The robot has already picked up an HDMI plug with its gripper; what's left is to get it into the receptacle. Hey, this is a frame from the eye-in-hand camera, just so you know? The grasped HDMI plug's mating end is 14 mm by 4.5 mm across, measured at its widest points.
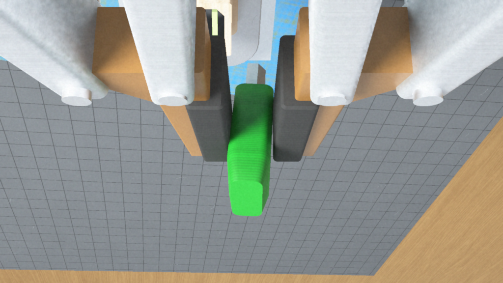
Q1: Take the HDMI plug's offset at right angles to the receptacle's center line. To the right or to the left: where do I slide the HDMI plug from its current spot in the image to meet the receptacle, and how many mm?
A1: To the left, 10.2 mm
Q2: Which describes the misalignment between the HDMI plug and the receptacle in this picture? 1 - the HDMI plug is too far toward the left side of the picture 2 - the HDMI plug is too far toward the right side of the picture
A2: 2
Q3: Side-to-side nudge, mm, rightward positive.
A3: -10.2 mm
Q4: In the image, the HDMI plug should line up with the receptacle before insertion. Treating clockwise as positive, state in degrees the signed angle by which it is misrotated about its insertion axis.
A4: -2°
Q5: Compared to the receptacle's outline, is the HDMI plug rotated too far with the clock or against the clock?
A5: against
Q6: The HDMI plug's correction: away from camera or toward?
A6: Toward the camera.
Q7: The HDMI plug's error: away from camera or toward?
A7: Away from the camera.
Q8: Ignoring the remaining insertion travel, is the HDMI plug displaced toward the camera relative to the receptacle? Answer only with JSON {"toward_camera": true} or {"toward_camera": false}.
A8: {"toward_camera": false}
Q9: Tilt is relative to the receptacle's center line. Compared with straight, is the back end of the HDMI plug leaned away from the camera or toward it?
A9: Toward the camera
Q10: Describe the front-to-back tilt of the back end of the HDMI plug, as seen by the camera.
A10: Leaning toward the camera
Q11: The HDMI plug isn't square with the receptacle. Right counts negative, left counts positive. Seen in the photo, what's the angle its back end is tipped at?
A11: 6°
